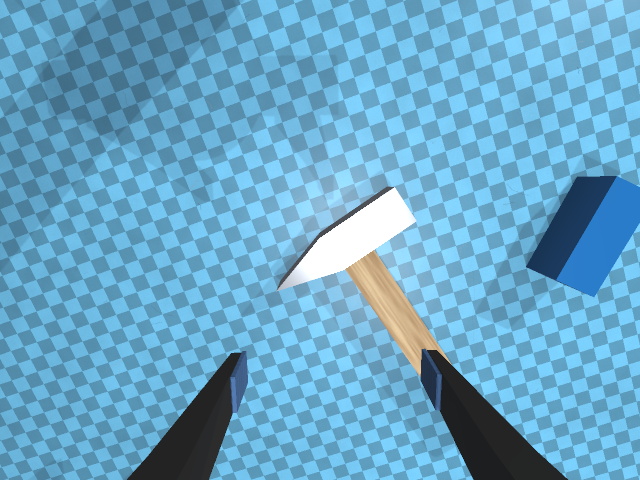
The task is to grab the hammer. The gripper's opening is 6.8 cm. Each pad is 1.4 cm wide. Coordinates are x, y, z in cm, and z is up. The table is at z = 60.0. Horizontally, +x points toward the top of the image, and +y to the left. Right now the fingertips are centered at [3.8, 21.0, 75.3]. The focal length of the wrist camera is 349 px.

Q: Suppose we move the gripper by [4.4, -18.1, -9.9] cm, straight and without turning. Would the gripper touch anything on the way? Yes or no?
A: No

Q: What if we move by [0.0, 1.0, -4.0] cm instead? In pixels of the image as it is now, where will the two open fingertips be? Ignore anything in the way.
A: [243, 324] and [378, 322]

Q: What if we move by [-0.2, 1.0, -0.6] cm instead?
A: [227, 362] and [392, 360]
